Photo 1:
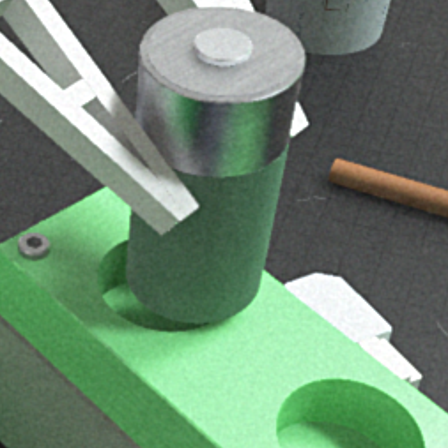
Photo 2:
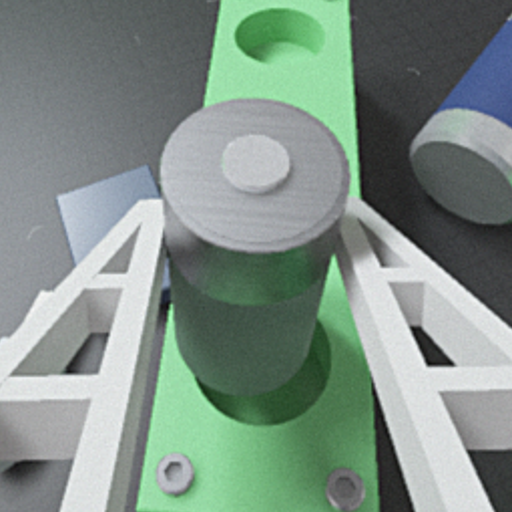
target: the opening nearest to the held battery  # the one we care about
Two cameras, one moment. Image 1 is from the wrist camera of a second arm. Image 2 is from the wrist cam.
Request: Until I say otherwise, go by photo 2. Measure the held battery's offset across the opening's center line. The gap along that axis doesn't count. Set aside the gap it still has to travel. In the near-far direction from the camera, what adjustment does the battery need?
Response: Move it nearer the camera.

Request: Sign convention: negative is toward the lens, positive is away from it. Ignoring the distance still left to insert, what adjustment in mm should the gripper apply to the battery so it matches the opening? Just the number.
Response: -4.0

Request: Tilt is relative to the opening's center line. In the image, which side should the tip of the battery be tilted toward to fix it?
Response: Right

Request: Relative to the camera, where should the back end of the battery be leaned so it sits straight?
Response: Away from the camera

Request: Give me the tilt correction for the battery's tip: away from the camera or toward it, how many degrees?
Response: Toward the camera, 3°

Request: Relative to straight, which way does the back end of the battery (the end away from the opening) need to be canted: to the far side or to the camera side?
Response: Far side

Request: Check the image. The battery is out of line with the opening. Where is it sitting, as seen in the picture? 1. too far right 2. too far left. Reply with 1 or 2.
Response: 2
